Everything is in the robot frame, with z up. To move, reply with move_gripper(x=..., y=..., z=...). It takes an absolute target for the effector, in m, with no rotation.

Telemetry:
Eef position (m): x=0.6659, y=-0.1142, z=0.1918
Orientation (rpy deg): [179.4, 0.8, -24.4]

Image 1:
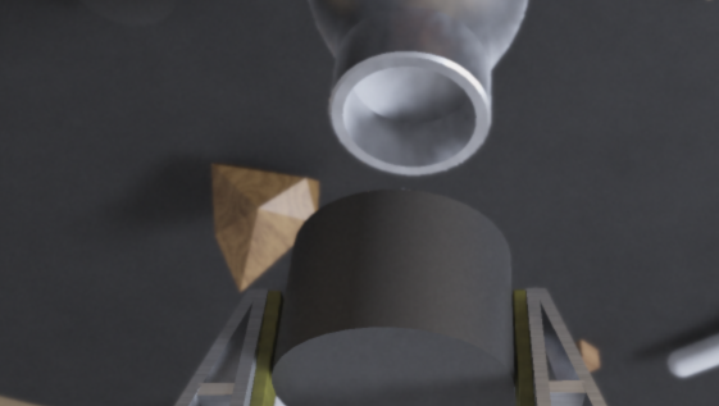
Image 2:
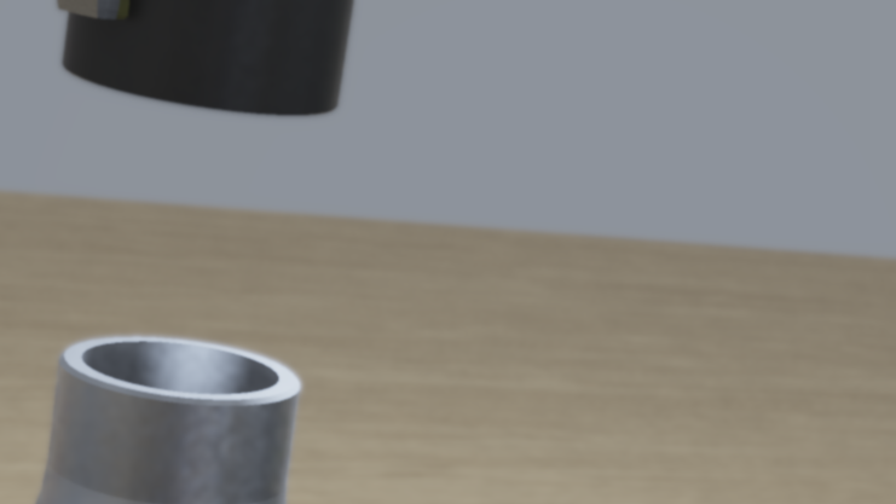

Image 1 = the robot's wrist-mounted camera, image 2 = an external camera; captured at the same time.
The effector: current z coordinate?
0.1918 m
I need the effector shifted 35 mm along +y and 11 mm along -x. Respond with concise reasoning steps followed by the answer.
Now at x=0.6659, y=-0.1142, z=0.1918
Move by x=-0.0110, y=0.0350, z=0.0000
x: 0.6659 - 0.0110 = 0.6549
y: -0.1142 + 0.0350 = -0.0792
z: 0.1918 + 0.0000 = 0.1918
Answer: move_gripper(x=0.6549, y=-0.0792, z=0.1918)
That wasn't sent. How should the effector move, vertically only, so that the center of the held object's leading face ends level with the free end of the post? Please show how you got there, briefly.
Now at x=0.6659, y=-0.1142, z=0.1918
Move by x=0.0000, y=0.0000, z=-0.0394
x: 0.6659 + 0.0000 = 0.6659
y: -0.1142 + 0.0000 = -0.1142
z: 0.1918 - 0.0394 = 0.1524
Answer: move_gripper(x=0.6659, y=-0.1142, z=0.1524)
